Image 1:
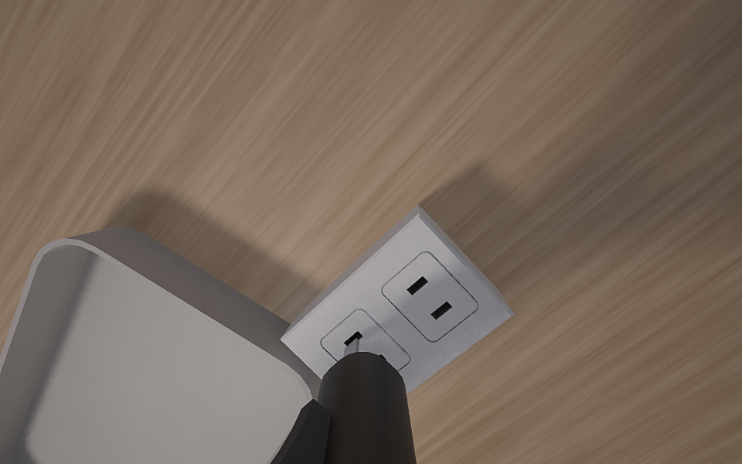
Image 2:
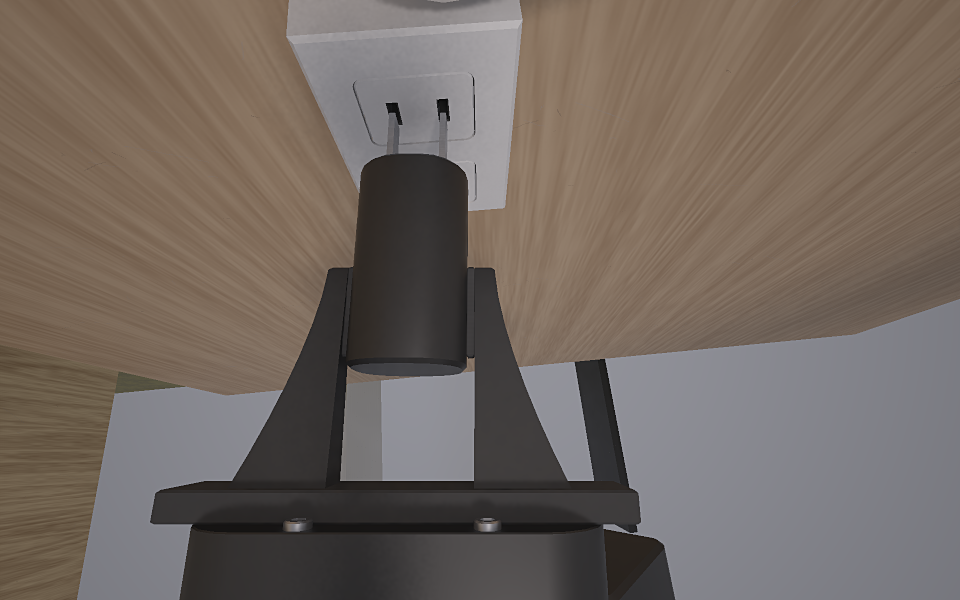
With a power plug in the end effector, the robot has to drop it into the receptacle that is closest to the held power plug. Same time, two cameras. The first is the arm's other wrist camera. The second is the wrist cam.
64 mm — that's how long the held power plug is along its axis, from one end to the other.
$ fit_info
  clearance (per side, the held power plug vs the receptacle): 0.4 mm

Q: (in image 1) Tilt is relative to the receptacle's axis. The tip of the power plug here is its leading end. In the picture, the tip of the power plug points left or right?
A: left
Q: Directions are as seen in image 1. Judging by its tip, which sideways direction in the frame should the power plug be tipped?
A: Right
